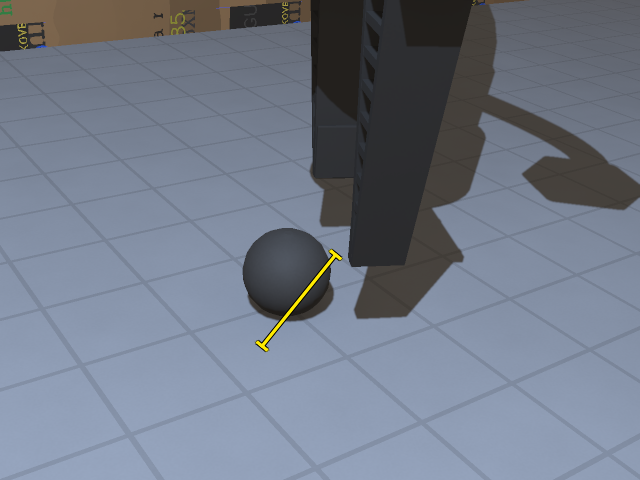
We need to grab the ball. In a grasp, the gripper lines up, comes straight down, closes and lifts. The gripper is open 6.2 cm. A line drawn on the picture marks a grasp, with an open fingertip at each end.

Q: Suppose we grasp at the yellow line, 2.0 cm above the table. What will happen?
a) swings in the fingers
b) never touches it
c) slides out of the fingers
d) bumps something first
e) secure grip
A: d

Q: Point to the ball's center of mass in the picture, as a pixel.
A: (286, 272)
